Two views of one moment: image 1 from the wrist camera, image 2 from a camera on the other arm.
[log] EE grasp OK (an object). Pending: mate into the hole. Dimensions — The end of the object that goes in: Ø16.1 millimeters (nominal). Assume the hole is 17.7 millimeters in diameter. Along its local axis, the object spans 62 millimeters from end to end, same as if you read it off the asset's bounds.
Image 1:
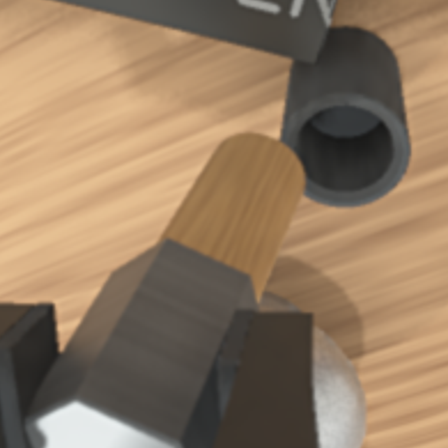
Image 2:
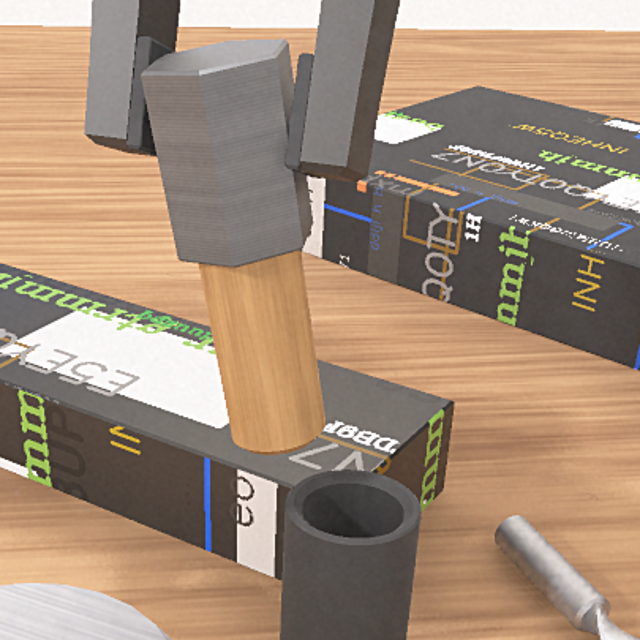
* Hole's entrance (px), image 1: x=344, y=153
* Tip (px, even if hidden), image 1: x=259, y=171
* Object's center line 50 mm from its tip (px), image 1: x=146, y=394
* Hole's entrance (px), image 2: x=353, y=504
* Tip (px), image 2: x=279, y=435
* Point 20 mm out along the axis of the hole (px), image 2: x=361, y=400
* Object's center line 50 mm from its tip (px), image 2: x=229, y=136
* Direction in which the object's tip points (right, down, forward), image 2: [0.15, 0.84, 0.52]
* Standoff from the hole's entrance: 9.5 mm
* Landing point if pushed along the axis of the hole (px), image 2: x=278, y=483
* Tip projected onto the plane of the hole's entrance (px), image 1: x=264, y=143

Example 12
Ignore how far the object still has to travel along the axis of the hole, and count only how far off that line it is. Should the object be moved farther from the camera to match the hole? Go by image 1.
Yes

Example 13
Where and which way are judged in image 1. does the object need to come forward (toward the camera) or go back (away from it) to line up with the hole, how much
back, 0.7 mm

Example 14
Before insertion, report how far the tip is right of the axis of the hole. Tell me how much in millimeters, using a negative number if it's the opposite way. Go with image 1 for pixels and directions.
-14.1

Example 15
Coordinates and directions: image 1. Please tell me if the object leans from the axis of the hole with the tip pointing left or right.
Right

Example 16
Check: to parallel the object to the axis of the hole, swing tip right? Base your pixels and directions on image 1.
No

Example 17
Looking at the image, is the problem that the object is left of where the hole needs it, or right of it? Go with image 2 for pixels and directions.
It's left of it.
